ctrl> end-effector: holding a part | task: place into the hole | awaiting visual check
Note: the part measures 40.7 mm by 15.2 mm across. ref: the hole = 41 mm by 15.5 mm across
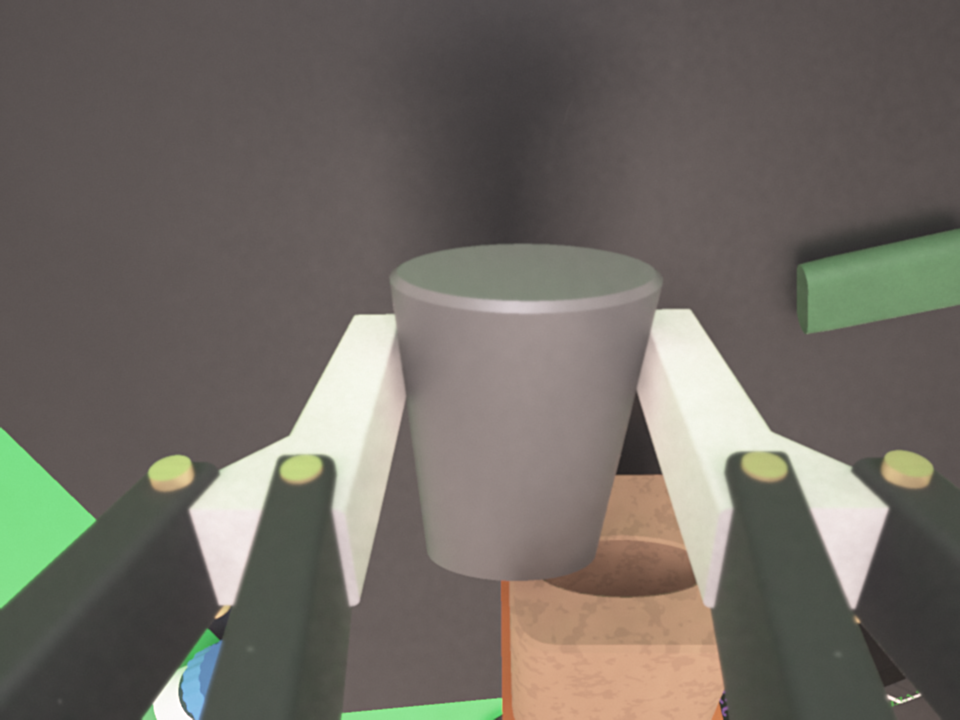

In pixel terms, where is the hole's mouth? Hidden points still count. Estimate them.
(621, 565)
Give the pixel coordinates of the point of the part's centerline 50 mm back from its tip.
(517, 430)
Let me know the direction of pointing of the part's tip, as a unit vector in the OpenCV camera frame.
[0.02, 0.67, 0.74]
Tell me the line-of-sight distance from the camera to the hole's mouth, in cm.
18.0 cm
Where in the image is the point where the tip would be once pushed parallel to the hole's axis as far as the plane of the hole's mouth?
(511, 558)
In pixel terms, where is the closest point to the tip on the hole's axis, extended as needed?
(622, 559)
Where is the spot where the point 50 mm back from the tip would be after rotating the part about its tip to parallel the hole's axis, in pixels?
(508, 406)
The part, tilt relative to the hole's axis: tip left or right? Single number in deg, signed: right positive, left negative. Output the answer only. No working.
-3
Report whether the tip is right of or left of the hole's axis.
Left
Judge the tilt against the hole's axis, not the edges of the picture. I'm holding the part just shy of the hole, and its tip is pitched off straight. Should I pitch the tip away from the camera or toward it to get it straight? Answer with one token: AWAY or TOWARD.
TOWARD
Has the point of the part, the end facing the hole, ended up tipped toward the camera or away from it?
Away from it
